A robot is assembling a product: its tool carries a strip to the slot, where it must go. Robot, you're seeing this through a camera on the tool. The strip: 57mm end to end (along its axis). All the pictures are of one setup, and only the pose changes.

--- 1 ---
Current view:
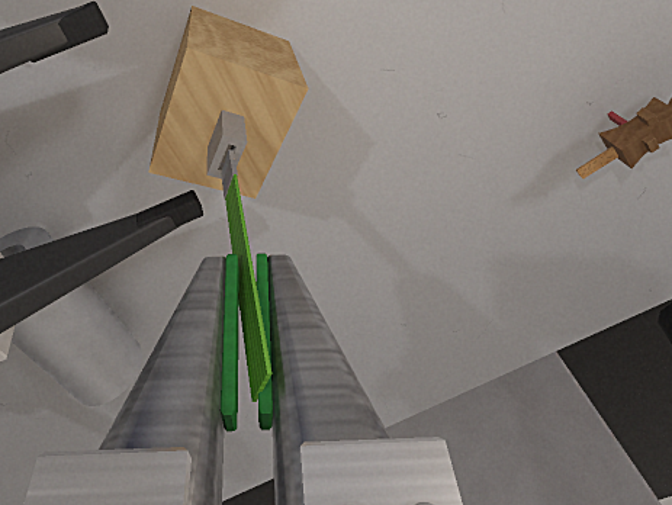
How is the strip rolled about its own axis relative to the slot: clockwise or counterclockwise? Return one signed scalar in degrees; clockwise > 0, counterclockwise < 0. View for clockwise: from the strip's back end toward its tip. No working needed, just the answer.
-3.8

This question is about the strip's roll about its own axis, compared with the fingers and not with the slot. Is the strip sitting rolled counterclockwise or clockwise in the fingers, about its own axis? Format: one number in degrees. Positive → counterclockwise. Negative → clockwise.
-18.3

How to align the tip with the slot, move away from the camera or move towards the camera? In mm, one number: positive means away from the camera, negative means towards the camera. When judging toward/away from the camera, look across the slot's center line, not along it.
-0.1

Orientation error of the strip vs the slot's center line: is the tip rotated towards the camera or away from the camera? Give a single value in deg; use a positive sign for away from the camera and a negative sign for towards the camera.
0.0
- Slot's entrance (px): [226, 159]

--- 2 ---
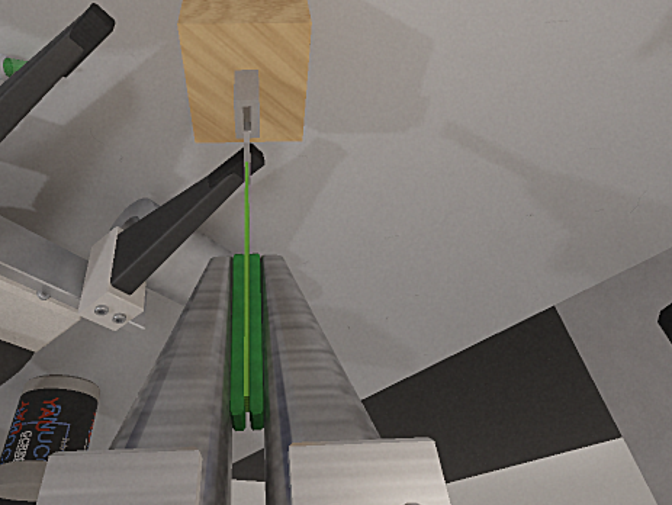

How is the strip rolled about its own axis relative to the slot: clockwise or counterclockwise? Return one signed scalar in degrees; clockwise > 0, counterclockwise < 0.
0.0

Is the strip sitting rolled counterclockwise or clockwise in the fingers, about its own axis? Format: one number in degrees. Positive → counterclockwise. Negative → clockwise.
0.0

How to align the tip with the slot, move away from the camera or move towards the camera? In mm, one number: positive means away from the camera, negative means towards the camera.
0.0

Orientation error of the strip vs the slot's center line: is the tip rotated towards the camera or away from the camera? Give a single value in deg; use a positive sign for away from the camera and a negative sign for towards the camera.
0.0
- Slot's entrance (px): [247, 119]

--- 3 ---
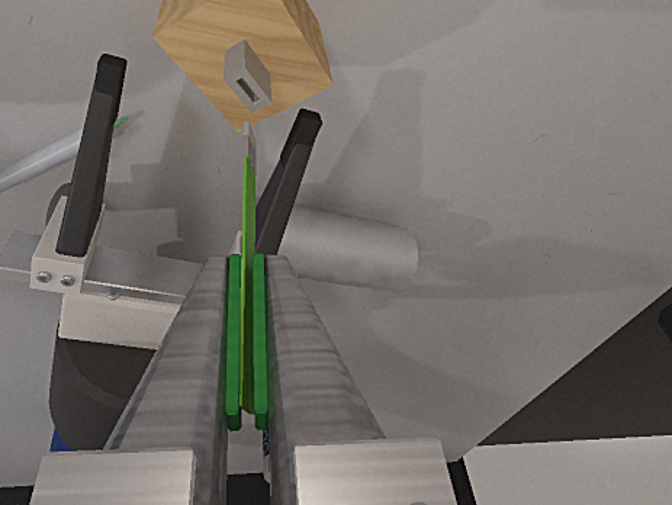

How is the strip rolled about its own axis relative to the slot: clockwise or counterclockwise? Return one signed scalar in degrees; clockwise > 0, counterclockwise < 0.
18.9

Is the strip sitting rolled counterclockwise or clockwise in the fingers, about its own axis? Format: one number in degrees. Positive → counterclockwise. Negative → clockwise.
12.9

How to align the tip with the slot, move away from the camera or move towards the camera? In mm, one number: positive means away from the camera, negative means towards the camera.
-2.1

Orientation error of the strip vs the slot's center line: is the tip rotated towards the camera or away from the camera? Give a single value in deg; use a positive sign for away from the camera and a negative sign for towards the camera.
-6.0
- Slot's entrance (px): [248, 91]

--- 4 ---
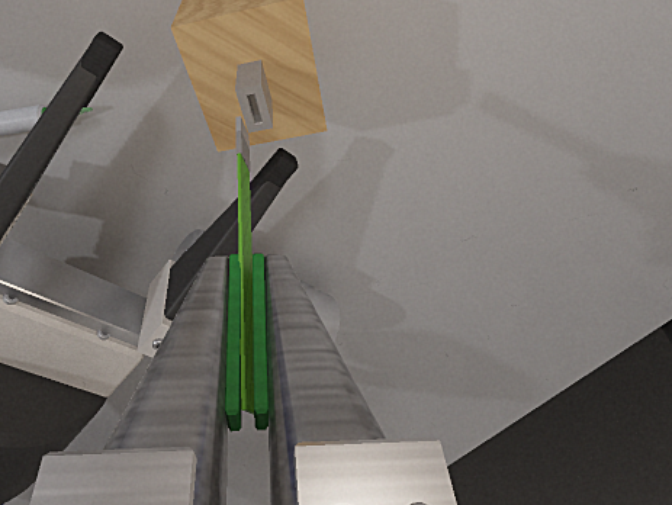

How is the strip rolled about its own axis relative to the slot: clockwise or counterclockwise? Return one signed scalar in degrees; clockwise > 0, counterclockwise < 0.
0.1

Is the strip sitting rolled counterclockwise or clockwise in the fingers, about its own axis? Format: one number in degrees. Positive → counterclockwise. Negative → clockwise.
13.1

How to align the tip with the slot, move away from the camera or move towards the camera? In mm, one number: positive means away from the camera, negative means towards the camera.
-0.3

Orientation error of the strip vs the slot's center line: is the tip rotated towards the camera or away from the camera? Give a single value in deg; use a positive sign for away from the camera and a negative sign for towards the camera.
-16.2
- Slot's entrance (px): [254, 109]

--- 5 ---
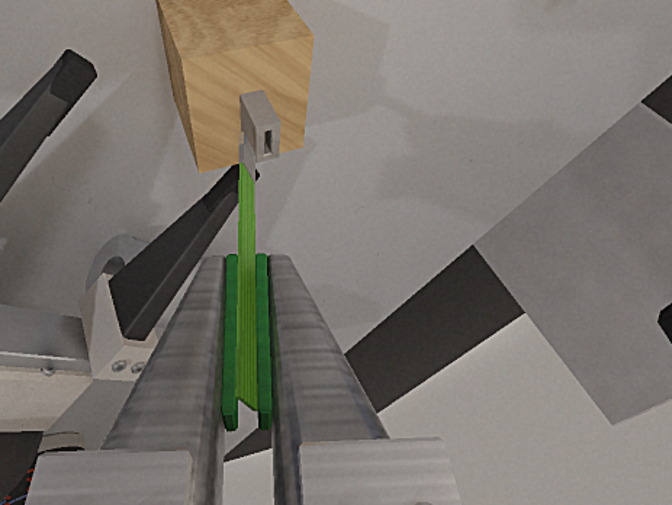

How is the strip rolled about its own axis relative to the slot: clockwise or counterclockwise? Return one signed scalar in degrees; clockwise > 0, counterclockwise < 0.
-20.0

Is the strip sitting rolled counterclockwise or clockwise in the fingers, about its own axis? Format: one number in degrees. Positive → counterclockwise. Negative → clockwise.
20.0

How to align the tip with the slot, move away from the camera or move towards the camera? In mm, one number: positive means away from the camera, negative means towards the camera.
4.2

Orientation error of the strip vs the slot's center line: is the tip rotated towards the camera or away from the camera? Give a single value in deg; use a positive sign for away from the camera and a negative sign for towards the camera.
8.1
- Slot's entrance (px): [268, 143]

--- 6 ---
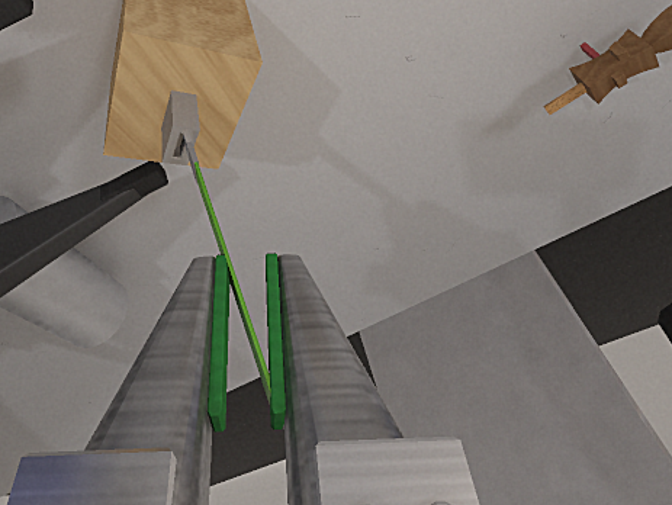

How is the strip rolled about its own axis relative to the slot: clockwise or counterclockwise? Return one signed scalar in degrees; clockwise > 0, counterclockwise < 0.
-20.3

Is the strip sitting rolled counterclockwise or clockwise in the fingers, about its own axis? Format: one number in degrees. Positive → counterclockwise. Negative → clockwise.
-0.8

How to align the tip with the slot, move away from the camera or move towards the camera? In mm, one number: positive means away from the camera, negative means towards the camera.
3.5

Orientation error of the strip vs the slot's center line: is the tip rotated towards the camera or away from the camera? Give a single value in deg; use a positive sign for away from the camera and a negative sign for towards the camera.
-1.9
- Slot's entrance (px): [180, 146]

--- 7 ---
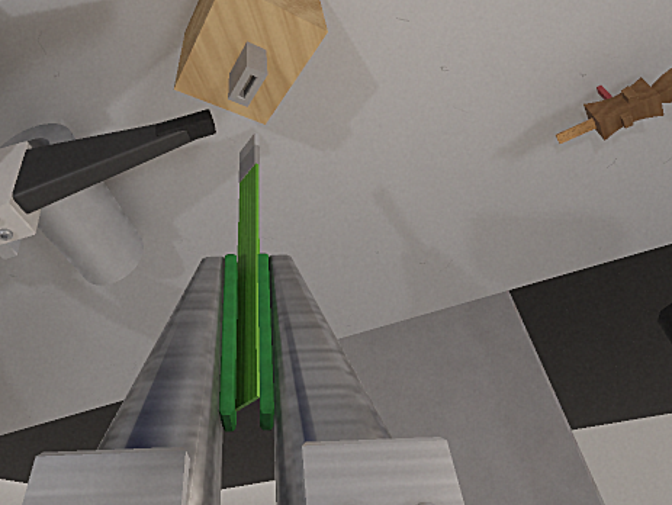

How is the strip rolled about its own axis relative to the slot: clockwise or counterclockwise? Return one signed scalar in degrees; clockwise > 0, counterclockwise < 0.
3.4

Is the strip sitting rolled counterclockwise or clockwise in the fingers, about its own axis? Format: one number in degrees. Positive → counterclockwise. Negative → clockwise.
-31.0

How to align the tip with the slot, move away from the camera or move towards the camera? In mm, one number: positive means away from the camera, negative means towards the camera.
1.6

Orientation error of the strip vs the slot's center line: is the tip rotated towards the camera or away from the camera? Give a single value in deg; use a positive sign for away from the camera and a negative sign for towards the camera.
0.2
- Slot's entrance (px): [247, 87]

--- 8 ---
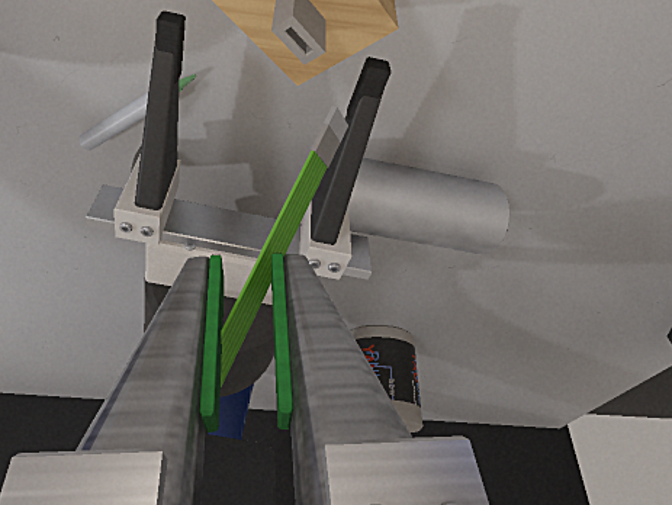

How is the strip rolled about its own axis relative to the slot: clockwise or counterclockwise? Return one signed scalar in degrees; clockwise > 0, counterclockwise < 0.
18.2

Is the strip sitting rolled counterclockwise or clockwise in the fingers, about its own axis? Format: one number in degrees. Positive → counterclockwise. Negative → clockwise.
30.7

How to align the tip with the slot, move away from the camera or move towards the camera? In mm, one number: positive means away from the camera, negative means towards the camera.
-1.4

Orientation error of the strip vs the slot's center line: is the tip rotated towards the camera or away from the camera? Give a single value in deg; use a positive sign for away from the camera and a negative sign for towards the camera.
-21.3
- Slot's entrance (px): [298, 41]
